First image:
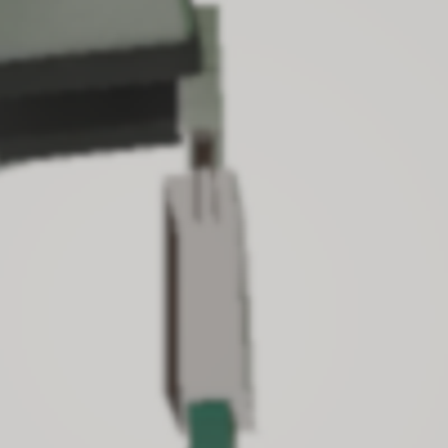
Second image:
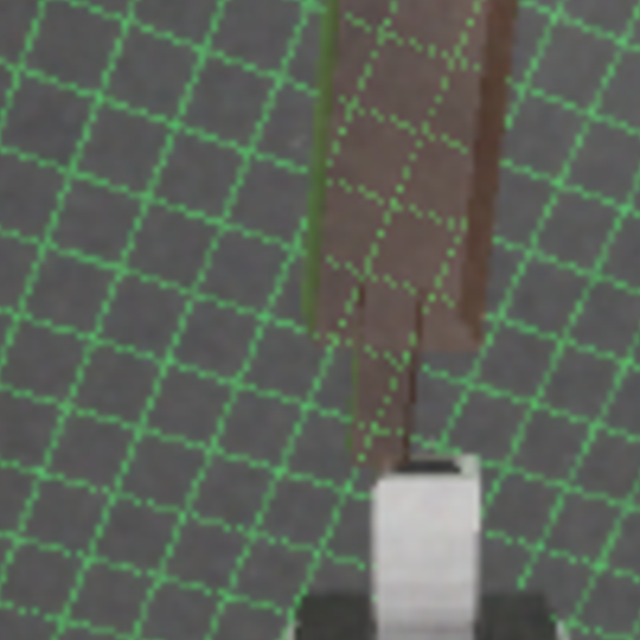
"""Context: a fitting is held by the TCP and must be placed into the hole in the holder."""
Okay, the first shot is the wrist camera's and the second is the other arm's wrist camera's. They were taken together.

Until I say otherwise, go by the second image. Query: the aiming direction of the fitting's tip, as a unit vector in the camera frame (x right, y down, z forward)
[-0.08, 0.95, 0.31]
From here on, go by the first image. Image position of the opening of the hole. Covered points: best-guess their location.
(203, 153)
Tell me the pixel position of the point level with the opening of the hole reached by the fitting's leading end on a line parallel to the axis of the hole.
(203, 134)
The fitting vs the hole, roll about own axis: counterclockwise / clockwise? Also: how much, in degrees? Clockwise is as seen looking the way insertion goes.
Can't tell exactly from this view: probably between 8° clockwise and 25° counterclockwise. A closer look or another angle would help.
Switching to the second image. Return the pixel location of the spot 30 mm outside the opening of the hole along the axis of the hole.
(429, 18)
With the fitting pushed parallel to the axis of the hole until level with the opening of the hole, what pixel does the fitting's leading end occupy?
(376, 466)
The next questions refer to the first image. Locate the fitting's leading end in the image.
(203, 136)
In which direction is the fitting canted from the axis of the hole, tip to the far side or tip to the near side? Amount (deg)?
near side, 5°
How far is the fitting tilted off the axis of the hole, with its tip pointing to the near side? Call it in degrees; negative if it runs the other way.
+5
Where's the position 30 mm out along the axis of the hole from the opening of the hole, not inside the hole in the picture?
(210, 356)
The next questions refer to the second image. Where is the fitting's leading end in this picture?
(376, 462)
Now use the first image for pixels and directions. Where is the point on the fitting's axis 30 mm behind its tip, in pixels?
(210, 354)
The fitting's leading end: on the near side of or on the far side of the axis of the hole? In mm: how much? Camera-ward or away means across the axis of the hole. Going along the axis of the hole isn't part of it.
near side, 3.3 mm
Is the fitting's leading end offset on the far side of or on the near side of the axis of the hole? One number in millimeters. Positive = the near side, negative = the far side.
+3.3
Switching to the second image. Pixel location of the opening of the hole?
(425, 466)
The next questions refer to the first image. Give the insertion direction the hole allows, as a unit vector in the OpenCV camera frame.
[-0.01, -0.81, 0.58]
